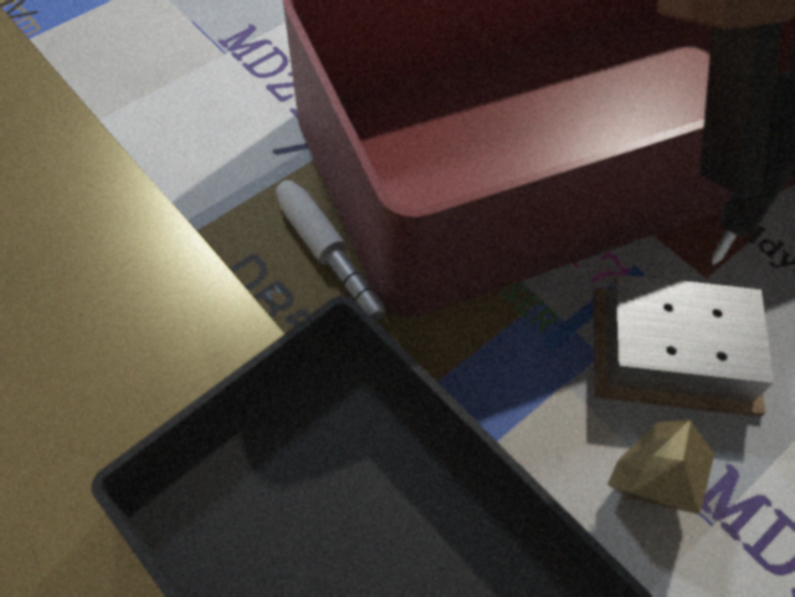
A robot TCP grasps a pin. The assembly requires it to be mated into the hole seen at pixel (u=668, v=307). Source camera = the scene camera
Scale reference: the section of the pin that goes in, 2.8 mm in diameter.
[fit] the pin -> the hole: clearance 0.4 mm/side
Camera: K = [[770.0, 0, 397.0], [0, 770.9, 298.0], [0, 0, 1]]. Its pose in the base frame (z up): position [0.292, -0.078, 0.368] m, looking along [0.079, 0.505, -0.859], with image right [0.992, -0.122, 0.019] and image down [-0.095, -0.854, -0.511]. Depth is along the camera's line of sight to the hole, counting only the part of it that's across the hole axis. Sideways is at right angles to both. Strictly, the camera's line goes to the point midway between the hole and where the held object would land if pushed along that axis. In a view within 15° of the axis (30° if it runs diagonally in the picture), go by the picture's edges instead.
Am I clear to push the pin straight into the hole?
No. Tilt the pin's top 2 degrees to the right and 2 degrees away from the viewer, pivoting on its lower end. Move the pin 3.8 mm to the left and 4.3 mm toward the viewer. Then slide it straight in.
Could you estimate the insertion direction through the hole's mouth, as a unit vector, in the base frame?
[0.00, 0.00, -1.00]
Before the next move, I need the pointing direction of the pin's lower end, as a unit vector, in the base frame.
[0.05, 0.00, -1.00]
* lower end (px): [713, 263]
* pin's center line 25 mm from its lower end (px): [744, 211]
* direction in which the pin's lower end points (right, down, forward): [0.03, 0.50, 0.86]
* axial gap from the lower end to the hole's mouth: 23.4 mm
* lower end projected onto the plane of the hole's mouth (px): [685, 304]
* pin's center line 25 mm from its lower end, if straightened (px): [748, 211]
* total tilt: 3 degrees
